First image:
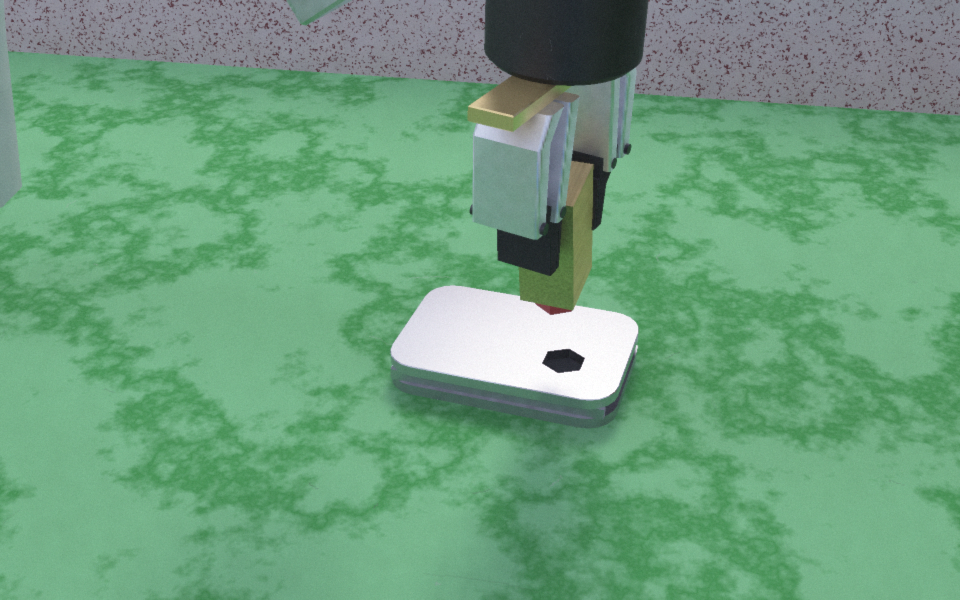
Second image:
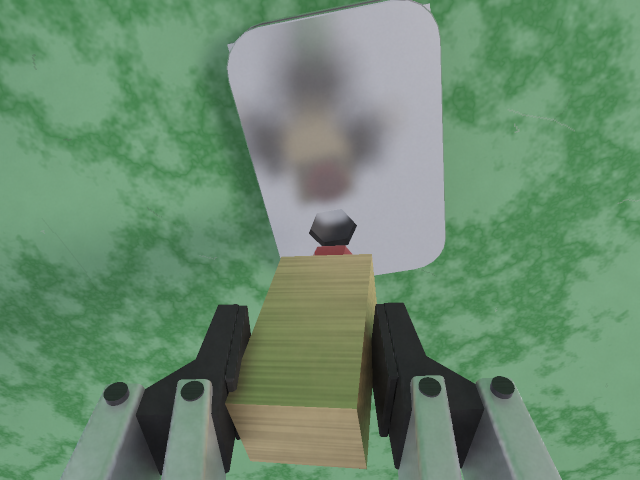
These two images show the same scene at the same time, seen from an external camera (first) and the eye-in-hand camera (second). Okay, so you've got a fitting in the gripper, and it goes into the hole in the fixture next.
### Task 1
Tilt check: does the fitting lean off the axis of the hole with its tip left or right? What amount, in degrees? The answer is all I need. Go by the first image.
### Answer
Right, 2°

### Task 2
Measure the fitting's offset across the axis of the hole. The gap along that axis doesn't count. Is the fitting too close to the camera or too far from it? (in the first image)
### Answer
Too far

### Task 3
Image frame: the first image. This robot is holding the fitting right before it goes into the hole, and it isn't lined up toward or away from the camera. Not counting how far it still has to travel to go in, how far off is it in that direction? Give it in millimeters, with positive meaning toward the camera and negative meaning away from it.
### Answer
-1.1 mm

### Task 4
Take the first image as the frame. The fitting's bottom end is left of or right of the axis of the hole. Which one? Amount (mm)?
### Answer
Left, 4.0 mm

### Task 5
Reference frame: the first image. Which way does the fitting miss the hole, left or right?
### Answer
left

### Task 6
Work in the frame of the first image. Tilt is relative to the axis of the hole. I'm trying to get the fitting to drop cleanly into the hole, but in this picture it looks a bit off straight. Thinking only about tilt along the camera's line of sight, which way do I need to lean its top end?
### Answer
Away from the camera

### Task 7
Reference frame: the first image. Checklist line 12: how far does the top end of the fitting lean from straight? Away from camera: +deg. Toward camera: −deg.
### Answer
-10°
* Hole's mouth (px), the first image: (563, 360)
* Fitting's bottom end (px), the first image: (556, 301)
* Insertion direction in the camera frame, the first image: [0.00, 0.84, 0.54]
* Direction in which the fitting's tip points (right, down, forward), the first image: [0.06, 0.74, 0.67]
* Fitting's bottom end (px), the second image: (334, 264)
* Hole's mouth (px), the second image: (332, 229)
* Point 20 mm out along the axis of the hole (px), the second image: (335, 257)
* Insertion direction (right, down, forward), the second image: [-0.02, -0.55, 0.83]
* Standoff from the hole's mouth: 29.8 mm
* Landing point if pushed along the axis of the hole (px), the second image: (331, 220)
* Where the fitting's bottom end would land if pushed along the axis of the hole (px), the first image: (554, 358)

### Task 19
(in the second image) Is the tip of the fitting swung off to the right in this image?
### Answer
Yes.

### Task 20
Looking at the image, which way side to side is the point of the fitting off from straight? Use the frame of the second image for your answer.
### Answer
Right

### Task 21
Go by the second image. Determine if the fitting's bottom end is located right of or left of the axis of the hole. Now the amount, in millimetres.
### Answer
Left, 0.3 mm
